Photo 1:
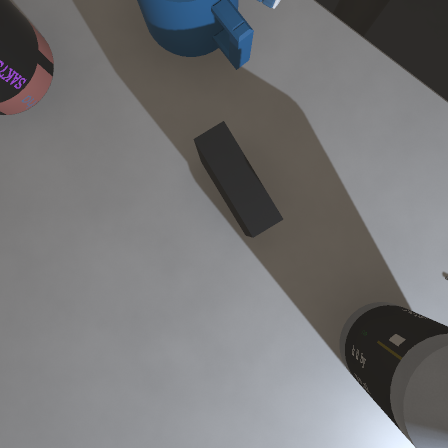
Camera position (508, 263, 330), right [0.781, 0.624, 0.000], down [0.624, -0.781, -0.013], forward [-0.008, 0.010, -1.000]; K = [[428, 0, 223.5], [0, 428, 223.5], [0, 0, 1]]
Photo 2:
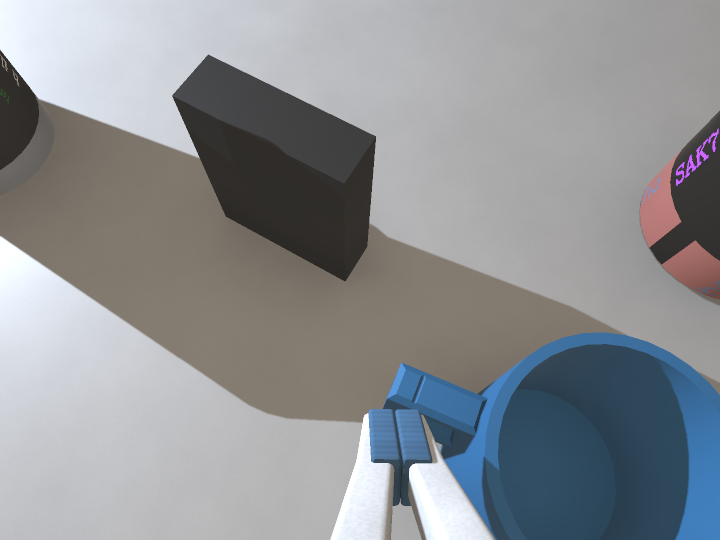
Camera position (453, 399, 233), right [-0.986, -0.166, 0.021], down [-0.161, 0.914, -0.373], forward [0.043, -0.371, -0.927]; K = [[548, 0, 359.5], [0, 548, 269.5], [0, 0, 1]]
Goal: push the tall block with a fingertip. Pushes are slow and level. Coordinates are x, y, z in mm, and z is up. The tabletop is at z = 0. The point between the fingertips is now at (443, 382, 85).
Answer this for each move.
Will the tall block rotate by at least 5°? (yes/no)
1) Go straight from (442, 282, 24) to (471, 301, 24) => yes
